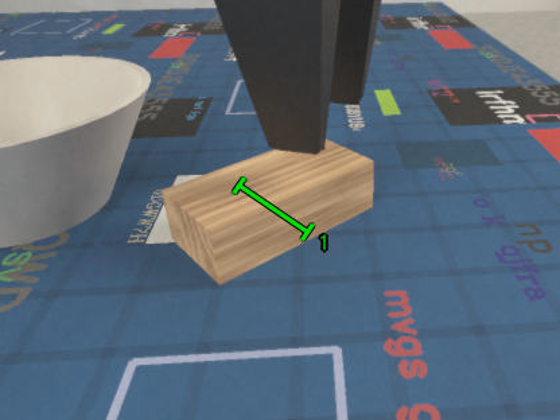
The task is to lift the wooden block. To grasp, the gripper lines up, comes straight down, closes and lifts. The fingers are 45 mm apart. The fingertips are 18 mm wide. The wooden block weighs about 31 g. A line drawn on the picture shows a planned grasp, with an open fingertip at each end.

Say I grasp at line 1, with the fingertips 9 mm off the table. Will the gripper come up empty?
No.
